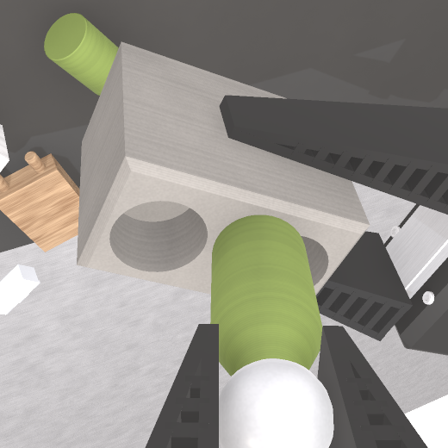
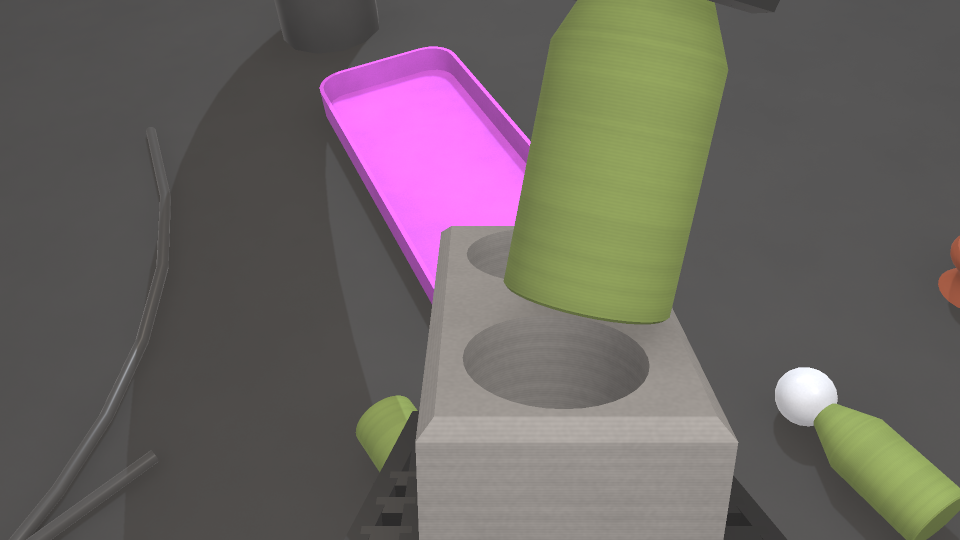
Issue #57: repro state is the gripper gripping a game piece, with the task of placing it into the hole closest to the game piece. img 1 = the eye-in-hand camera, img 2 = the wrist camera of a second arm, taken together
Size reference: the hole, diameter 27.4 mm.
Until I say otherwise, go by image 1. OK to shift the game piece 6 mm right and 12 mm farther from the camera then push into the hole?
Not yet. Tilt the game piece's back end 3 degrees right and 16 degrees farther from the camera, pivoting on its leading end. Then make that move, and guide it straight in.
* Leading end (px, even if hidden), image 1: (258, 255)
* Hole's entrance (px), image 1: (283, 268)
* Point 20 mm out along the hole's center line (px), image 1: (297, 320)
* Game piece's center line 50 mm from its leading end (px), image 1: (269, 370)
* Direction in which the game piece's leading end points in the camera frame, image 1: [0.01, -0.46, 0.89]
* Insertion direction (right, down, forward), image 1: [-0.12, -0.66, 0.74]
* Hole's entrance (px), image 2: (555, 357)
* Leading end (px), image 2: (585, 299)
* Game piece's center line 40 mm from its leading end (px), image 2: (640, 43)
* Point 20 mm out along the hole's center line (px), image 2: (560, 230)
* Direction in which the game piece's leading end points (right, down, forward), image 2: [-0.18, 0.97, 0.19]
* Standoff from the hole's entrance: 4 mm
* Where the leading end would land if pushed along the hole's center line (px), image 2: (584, 320)
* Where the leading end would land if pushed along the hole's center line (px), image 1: (256, 246)
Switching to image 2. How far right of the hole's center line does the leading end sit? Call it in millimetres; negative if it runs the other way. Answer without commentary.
+4
